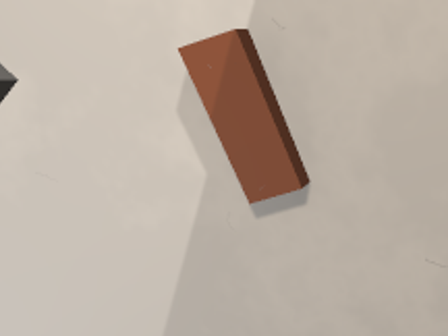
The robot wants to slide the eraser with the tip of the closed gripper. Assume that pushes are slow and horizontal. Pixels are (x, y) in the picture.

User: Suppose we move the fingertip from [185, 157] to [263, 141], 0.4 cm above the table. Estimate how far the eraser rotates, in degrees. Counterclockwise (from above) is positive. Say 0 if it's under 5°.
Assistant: 29
